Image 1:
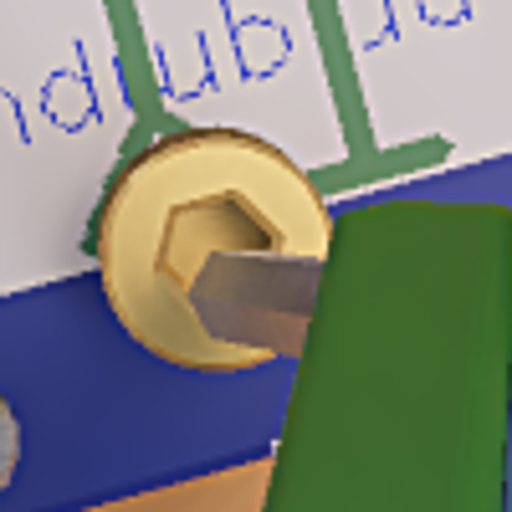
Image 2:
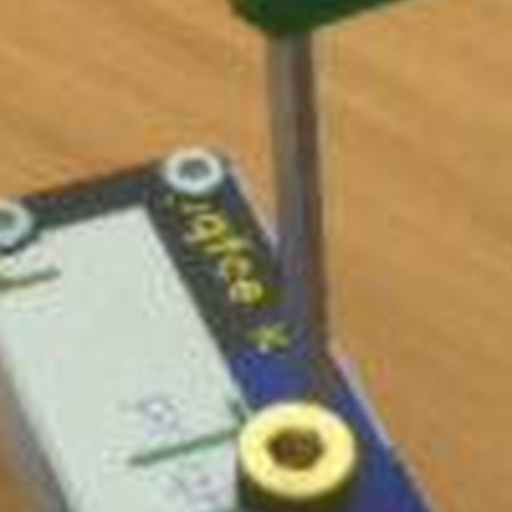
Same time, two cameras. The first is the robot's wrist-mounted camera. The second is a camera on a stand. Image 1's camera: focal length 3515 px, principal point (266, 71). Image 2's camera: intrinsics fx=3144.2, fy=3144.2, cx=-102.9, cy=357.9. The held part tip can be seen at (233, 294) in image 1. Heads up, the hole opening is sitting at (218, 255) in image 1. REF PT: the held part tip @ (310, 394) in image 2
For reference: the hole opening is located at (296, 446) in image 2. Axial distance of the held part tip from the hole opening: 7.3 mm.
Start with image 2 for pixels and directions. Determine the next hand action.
Swing the held part's rear end 7 deg right and 11 deg closer to the camera, pivoting on its tip. Twist it 16 deg counterclockwise, as seen from its rear end. Move the held part 0.9 mm left. Then slide it straight in.
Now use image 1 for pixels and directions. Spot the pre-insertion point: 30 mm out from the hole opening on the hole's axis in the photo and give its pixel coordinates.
(258, 340)
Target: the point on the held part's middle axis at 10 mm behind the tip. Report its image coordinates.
(293, 304)
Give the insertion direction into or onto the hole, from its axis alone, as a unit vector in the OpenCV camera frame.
[-0.07, -0.06, 1.00]
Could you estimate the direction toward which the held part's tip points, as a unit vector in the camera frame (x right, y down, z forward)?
[-0.27, 0.02, 0.96]
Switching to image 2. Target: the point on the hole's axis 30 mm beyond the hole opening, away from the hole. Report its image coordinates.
(313, 233)
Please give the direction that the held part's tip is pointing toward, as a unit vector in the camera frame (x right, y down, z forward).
[0.13, 0.79, 0.59]
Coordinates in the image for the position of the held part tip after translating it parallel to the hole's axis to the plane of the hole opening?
(305, 444)
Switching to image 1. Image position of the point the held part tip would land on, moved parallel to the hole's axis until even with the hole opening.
(224, 275)
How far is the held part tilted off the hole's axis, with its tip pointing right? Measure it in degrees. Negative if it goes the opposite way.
-12
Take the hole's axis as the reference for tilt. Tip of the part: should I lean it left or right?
Right.
